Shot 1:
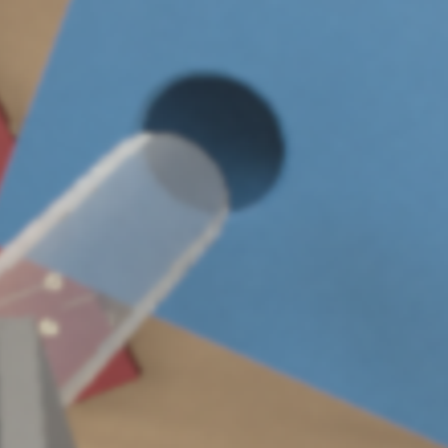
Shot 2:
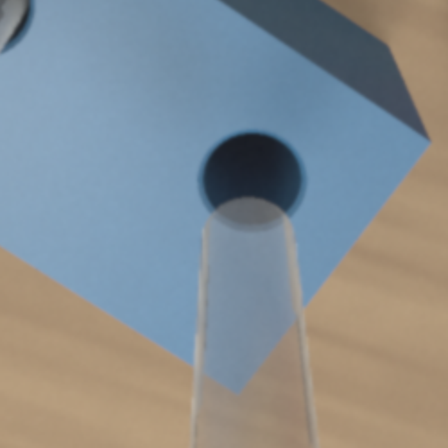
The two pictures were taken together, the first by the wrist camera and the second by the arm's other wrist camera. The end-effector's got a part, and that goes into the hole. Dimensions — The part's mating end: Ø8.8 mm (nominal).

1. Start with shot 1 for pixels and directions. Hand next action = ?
It's lined up and straight, so guide it straight in.
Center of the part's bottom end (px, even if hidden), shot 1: (166, 192)
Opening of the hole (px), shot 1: (211, 146)
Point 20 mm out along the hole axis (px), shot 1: (129, 229)
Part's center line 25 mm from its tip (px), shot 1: (48, 313)
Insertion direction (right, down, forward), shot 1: [0.03, -0.37, 0.93]
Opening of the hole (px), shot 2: (252, 181)
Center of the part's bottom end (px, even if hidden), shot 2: (248, 237)
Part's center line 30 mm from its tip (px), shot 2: (253, 416)
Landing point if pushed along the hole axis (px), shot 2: (246, 184)
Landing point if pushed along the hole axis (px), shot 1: (218, 140)
